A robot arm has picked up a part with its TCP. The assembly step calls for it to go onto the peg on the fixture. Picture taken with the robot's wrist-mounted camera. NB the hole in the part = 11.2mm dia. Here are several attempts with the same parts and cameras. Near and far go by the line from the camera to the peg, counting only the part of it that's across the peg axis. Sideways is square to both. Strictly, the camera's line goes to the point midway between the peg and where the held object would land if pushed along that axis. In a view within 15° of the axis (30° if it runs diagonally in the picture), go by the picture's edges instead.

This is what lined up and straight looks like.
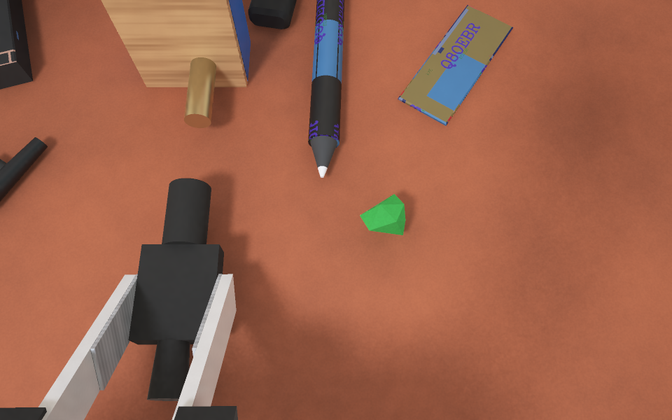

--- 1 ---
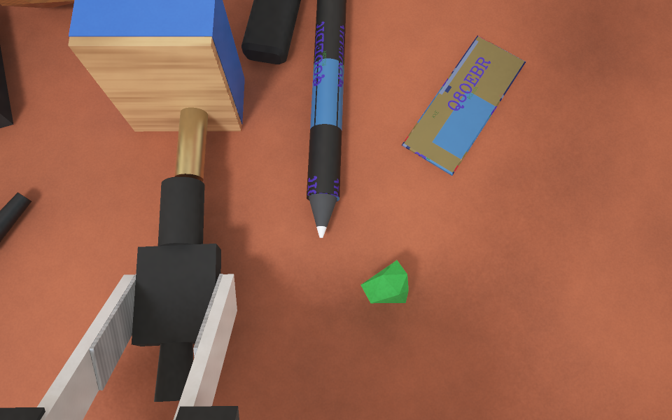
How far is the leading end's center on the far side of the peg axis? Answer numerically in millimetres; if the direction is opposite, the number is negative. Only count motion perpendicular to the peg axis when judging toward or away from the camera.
-0.9
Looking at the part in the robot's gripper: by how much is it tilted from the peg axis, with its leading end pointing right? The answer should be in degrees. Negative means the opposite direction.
-2.3
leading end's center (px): (183, 183)
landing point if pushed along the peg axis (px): (183, 177)
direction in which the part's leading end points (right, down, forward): [-0.05, -0.95, 0.31]
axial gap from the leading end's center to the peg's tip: 2.5 mm

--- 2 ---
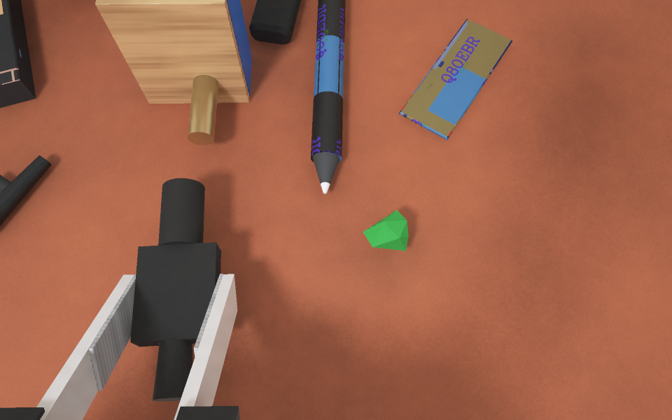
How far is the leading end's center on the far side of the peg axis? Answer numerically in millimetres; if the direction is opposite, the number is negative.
-2.8
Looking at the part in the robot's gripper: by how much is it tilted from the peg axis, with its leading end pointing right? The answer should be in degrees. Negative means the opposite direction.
-2.5
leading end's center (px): (183, 186)
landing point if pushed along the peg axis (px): (189, 133)
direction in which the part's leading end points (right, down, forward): [-0.06, -0.92, 0.39]
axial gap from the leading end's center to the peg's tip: 22.8 mm

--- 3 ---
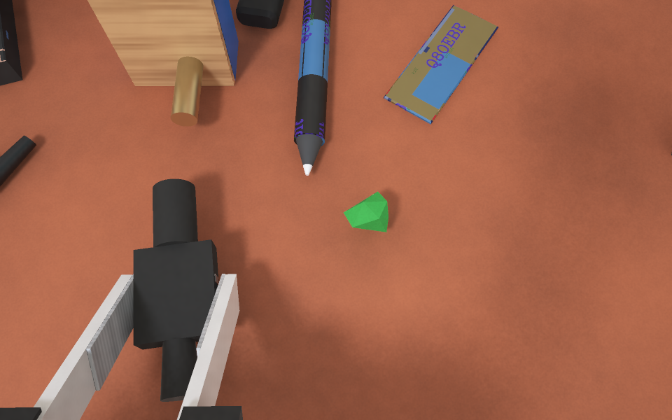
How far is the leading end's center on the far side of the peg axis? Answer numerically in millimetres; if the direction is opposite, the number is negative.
-1.6
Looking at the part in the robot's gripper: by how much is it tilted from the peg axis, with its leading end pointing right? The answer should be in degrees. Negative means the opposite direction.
-7.5
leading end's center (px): (174, 187)
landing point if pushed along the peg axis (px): (182, 117)
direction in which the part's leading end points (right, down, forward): [-0.15, -0.91, 0.39]
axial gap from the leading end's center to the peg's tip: 30.6 mm

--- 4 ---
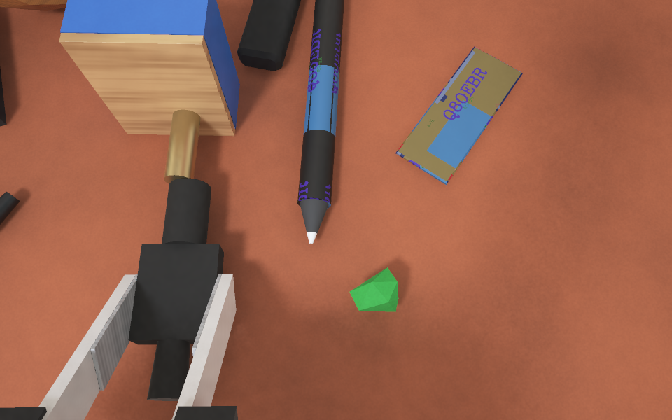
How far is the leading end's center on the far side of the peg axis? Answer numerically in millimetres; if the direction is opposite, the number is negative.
2.9
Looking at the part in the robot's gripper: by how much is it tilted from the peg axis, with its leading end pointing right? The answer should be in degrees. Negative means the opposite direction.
-0.5
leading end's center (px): (190, 186)
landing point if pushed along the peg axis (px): (190, 185)
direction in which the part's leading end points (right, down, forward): [-0.01, -0.92, 0.39]
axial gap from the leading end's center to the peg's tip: 0.5 mm

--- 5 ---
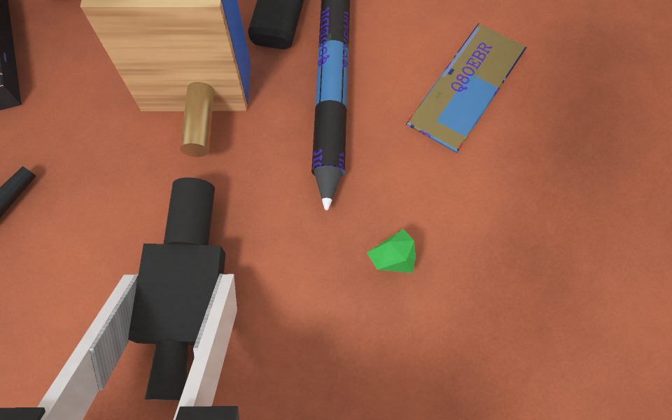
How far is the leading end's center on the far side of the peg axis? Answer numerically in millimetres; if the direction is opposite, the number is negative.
5.0
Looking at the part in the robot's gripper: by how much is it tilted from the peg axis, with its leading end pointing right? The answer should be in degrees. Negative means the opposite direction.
1.5
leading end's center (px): (194, 185)
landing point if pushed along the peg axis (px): (197, 156)
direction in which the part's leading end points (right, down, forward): [0.03, -0.93, 0.36]
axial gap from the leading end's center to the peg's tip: 12.0 mm

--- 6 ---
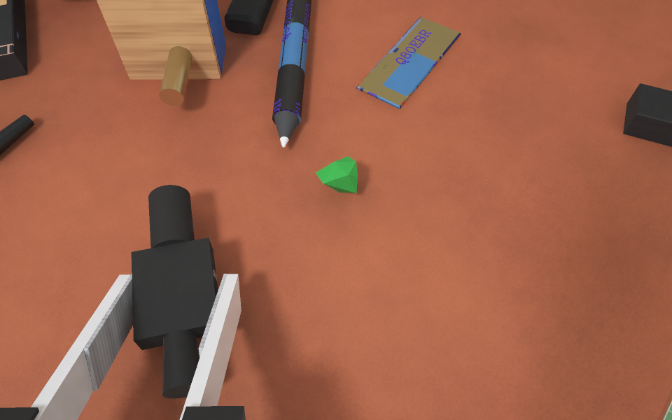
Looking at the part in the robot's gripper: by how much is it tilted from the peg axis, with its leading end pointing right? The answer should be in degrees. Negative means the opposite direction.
-11.4
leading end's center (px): (169, 196)
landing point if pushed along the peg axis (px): (188, 97)
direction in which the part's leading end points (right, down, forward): [-0.22, -0.82, 0.53]
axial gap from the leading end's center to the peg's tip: 51.6 mm

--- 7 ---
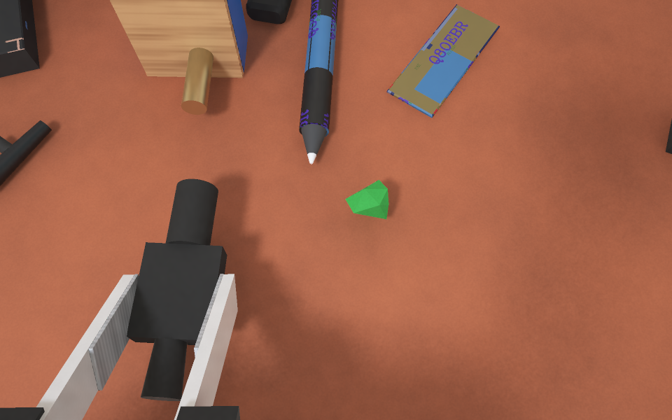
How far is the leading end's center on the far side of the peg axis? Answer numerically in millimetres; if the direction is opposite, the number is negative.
-7.4
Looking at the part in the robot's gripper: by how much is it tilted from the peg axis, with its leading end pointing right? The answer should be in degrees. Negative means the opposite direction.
2.2
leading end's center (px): (197, 188)
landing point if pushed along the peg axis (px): (209, 100)
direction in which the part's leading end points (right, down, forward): [0.05, -0.91, 0.42]
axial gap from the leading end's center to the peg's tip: 39.2 mm
